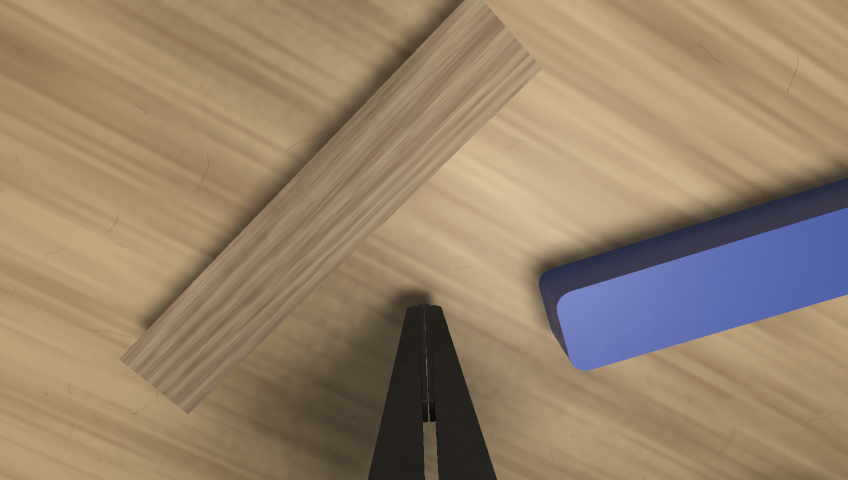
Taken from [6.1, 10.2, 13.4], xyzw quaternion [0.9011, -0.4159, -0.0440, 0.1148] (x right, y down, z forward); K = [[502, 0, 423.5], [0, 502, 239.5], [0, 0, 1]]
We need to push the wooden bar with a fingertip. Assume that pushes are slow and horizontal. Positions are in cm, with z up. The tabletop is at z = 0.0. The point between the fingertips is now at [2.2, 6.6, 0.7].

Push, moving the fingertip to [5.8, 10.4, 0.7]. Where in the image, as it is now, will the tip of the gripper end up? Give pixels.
[403, 117]

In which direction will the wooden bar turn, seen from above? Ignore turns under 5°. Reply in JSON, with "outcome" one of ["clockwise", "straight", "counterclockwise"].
{"outcome": "counterclockwise"}

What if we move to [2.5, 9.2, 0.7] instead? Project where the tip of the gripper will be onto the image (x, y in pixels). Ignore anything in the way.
[358, 245]

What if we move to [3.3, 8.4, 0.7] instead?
[400, 245]
